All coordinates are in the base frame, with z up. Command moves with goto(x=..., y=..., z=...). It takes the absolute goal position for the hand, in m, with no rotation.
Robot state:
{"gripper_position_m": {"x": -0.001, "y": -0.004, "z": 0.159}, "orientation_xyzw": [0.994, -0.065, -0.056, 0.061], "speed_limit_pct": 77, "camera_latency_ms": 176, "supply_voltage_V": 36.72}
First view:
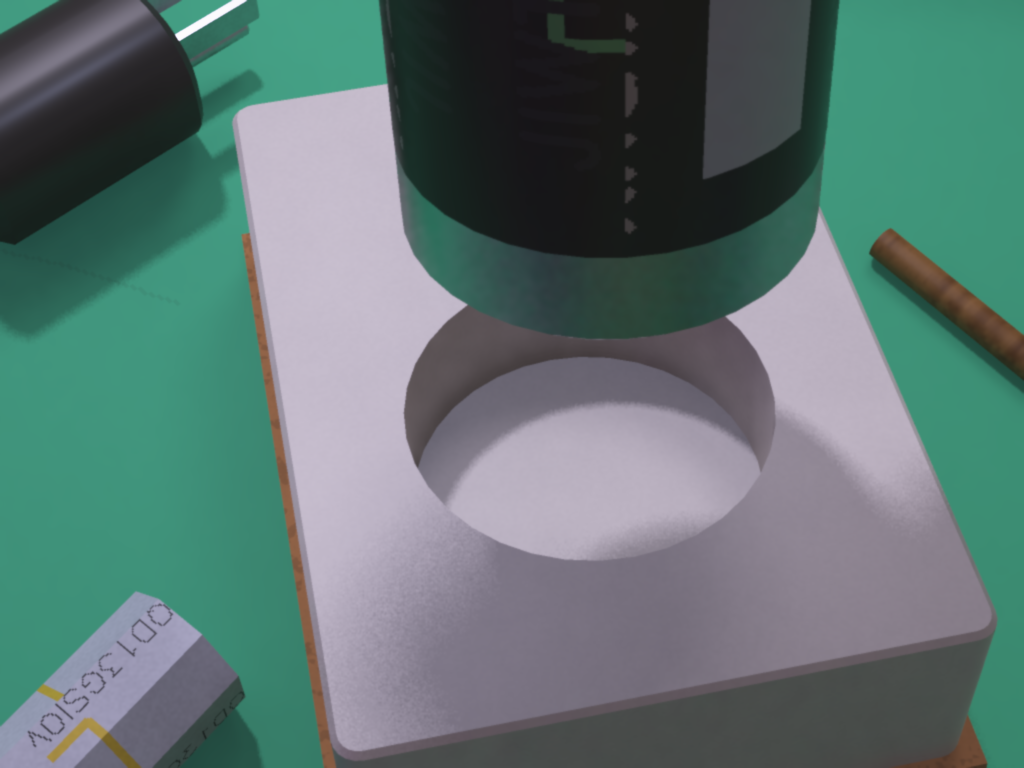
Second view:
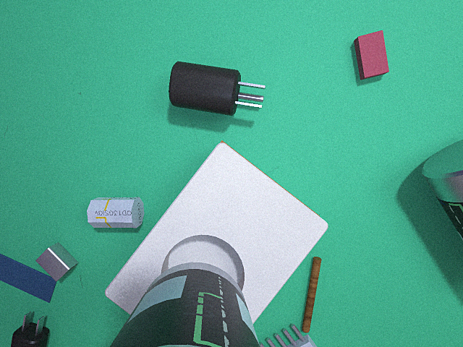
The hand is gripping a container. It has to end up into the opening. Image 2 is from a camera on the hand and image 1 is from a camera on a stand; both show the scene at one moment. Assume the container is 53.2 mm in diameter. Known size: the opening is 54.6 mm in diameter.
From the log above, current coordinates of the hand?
{"x": -0.001, "y": -0.004, "z": 0.159}
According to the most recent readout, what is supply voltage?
36.72 V
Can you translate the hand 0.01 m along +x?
goto(x=0.009, y=-0.004, z=0.159)
